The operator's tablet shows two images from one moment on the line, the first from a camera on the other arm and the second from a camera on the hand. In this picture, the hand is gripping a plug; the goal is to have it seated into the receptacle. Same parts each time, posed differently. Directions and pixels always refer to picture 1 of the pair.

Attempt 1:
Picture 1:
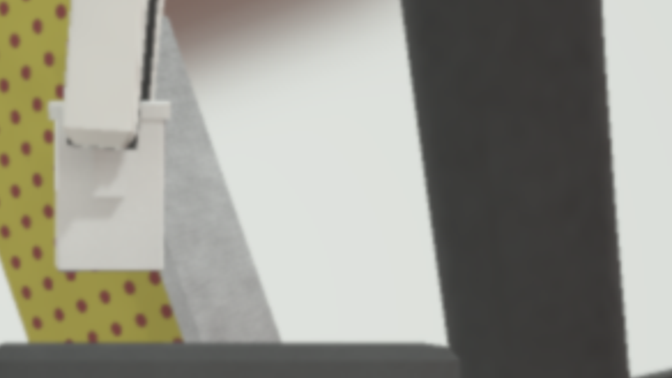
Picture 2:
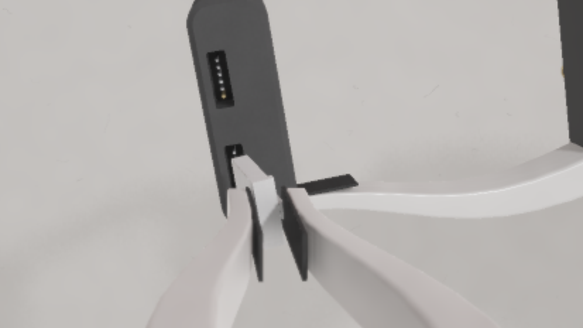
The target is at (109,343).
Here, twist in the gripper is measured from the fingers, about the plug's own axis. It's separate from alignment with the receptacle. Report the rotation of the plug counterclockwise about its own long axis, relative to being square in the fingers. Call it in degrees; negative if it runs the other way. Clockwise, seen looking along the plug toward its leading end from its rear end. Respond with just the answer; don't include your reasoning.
10.4
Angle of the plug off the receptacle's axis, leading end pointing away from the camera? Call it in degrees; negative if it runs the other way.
13.2
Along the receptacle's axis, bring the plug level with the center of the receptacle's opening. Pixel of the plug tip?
(110,343)
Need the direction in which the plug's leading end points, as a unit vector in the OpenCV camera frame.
[0.01, 0.97, 0.25]

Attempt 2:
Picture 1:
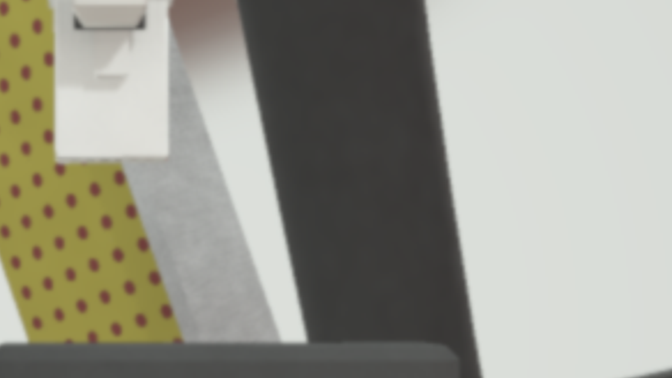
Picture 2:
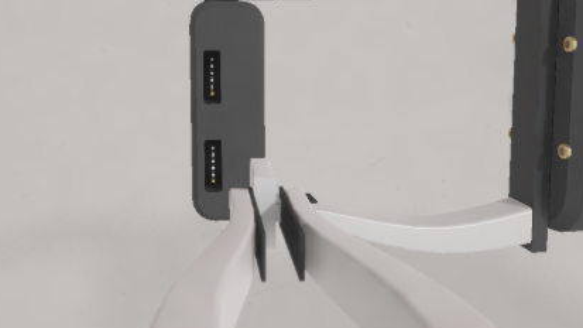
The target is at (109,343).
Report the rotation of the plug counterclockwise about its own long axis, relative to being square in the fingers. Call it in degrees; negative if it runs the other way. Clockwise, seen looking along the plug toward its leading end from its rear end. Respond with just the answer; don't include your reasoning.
0.0
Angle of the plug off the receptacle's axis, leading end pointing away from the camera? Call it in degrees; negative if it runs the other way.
-1.3
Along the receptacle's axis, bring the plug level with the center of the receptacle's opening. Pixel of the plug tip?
(112,346)
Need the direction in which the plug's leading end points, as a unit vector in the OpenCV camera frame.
[0.01, 1.00, 0.00]
